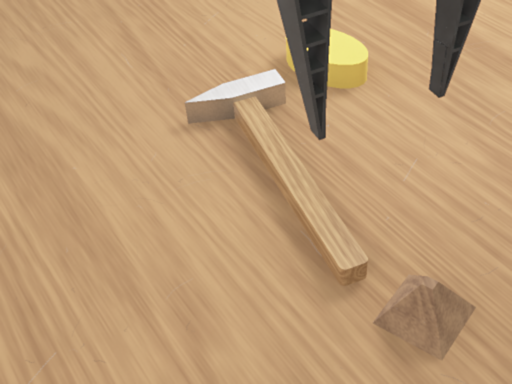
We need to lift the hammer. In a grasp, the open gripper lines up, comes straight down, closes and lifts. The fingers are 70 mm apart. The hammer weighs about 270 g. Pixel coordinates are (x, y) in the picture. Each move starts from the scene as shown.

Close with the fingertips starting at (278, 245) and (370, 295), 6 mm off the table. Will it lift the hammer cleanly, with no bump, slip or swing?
No.

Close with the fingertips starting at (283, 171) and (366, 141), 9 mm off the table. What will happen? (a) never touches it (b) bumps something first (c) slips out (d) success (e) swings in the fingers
b

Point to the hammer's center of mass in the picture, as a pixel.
(249, 106)

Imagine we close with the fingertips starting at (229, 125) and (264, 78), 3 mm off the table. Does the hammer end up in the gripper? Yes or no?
Yes

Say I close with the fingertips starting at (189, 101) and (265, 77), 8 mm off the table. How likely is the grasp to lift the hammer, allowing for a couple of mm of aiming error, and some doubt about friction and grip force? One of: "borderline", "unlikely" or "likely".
unlikely

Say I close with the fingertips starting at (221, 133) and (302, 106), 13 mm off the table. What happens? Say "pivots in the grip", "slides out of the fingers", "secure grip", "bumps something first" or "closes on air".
secure grip

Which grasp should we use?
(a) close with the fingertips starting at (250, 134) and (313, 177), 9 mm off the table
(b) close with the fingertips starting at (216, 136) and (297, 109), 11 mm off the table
(b)

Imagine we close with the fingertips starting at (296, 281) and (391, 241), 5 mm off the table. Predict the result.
It swings in the fingers, since they grip too far from its center of mass.

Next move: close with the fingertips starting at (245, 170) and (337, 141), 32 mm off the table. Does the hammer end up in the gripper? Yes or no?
No

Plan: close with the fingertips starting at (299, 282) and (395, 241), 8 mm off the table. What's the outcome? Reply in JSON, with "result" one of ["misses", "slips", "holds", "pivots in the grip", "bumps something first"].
{"result": "pivots in the grip"}

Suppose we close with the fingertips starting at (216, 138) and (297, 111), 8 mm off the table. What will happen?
It's held firmly, and lifts cleanly.
